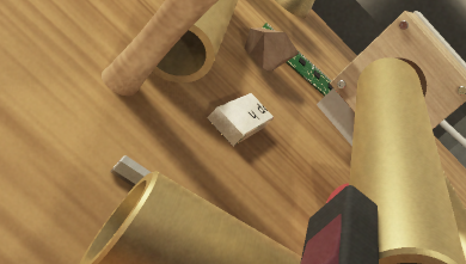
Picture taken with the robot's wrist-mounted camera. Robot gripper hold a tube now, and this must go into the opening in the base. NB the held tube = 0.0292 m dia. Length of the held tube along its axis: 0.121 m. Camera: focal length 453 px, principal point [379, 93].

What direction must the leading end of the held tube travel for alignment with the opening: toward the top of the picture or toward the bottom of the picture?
down
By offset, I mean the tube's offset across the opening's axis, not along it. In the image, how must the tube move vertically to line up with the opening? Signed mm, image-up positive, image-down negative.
-3.7 mm
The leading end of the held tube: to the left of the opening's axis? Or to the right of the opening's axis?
right
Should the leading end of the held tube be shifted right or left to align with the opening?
left
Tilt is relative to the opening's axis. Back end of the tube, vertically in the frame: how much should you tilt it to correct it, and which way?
16°, up
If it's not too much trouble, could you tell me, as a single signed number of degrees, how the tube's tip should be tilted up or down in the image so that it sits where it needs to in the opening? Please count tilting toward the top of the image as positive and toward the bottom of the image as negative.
-16°
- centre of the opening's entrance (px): [398, 86]
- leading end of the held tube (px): [388, 87]
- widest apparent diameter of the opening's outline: 56 px
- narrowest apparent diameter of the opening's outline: 54 px
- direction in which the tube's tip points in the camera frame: [-0.01, -0.40, 0.92]
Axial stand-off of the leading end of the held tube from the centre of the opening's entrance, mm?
Can't tell exactly when looking along the axis: about 20 to 46 mm. A side view would help.
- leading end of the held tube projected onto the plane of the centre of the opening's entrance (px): [405, 79]
